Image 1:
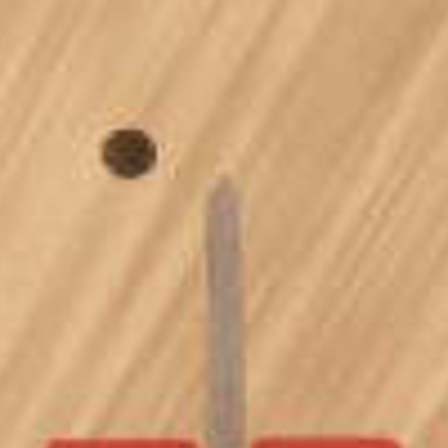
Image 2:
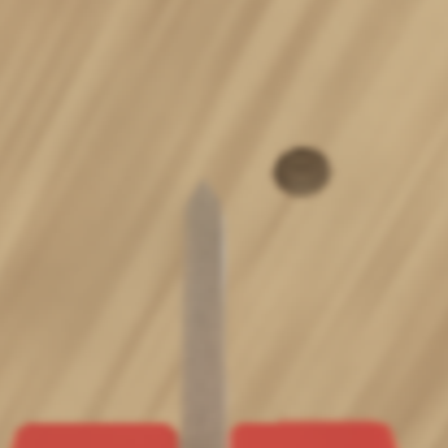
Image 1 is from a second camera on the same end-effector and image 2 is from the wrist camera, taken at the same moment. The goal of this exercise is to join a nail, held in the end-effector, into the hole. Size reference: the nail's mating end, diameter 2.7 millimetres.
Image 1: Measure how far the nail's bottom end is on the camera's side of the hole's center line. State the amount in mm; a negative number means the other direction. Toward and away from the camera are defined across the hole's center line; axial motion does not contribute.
-0.3
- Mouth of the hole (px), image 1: (128, 153)
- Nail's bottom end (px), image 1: (223, 175)
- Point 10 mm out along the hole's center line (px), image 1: (124, 227)
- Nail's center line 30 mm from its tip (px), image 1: (223, 423)
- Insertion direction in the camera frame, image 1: [-0.01, -0.50, 0.87]
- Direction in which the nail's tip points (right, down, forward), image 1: [-0.01, -0.50, 0.87]
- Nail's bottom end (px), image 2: (203, 180)
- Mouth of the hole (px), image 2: (302, 172)
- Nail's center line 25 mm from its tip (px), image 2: (203, 393)
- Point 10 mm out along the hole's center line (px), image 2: (306, 250)
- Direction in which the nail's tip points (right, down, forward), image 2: [-0.01, -0.50, 0.87]
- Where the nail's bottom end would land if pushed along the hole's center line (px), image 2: (203, 165)
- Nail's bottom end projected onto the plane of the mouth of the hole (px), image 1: (223, 160)

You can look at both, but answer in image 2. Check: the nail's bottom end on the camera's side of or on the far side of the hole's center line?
Camera's side

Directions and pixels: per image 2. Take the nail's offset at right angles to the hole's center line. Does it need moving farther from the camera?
Yes.

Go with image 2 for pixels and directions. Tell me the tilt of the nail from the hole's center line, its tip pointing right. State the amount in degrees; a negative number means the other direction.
0.0
